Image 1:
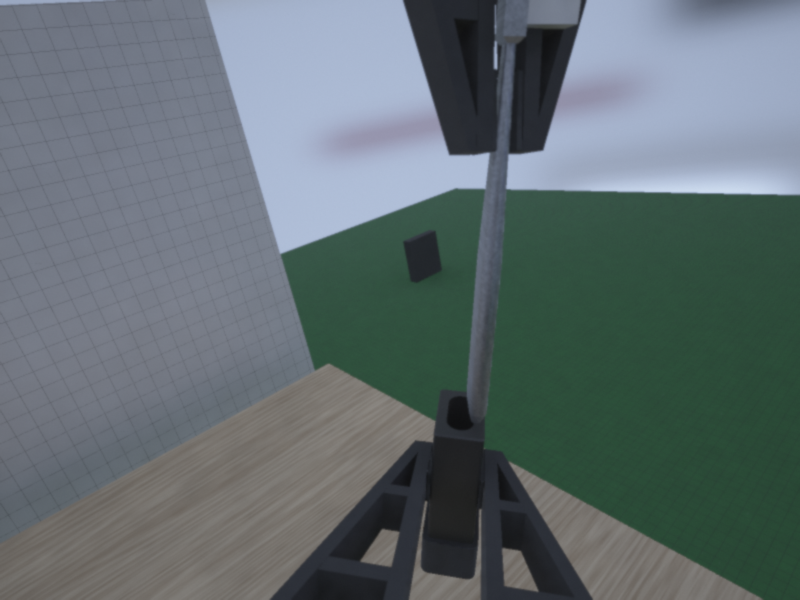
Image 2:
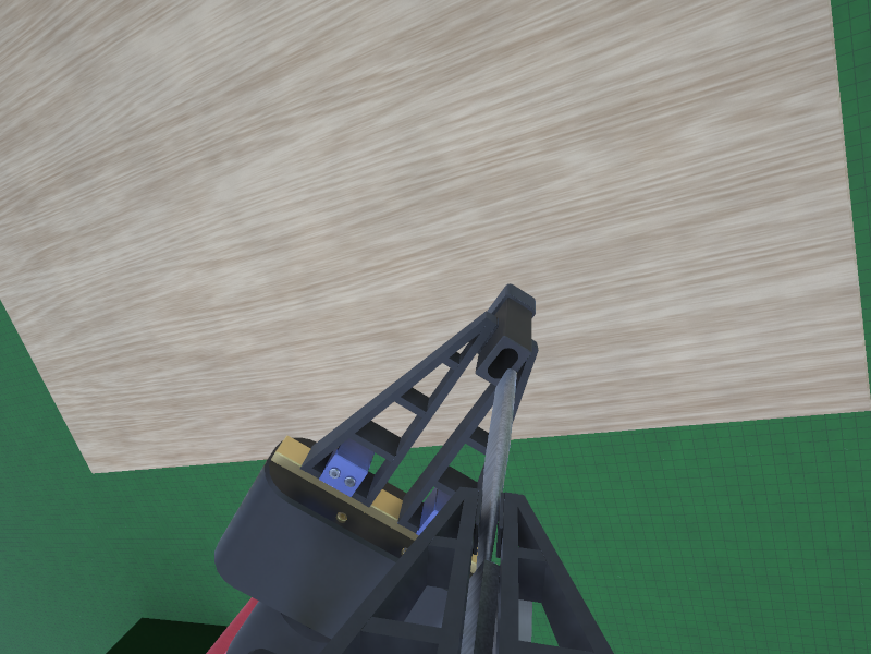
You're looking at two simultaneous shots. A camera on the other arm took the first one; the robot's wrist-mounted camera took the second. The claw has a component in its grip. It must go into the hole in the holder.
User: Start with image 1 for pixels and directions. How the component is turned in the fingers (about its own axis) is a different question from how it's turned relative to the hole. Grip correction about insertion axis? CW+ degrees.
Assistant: -23°
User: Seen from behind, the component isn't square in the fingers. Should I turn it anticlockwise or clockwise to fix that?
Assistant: anticlockwise
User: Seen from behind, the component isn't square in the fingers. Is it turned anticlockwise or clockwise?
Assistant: clockwise
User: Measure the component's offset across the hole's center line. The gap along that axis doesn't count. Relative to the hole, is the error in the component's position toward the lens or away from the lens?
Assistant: Toward the lens
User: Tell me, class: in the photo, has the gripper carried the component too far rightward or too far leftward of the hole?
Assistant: It has carried it too far rightward.
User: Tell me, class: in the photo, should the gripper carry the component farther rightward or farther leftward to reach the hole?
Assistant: It should carry it farther leftward.
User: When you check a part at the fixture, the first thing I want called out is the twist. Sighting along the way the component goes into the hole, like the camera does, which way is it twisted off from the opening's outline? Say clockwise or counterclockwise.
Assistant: counterclockwise
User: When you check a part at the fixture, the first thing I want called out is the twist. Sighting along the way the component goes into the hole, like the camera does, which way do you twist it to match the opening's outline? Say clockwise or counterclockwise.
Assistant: clockwise
